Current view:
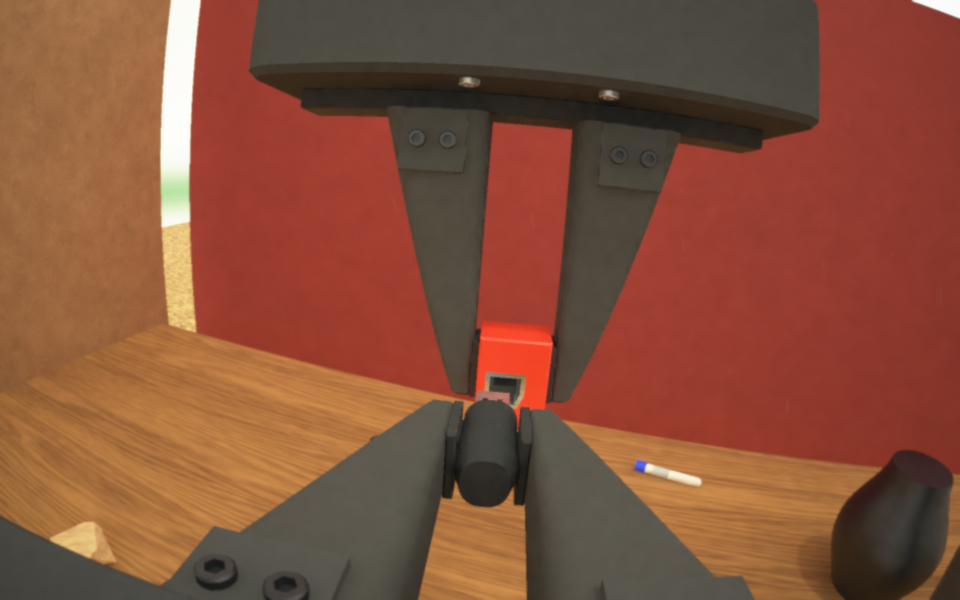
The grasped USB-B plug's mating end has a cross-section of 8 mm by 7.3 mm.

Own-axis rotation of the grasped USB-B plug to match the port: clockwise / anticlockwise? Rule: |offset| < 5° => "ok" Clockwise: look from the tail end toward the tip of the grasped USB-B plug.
ok
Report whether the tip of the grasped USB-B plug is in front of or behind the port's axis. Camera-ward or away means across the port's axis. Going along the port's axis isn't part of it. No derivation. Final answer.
In front
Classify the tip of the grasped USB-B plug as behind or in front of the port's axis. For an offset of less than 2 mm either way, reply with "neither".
neither
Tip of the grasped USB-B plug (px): [492, 404]
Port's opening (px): [504, 391]
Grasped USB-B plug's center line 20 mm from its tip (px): [488, 441]
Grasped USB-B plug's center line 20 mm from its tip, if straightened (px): [488, 441]
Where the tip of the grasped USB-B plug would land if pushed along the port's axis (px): [493, 387]
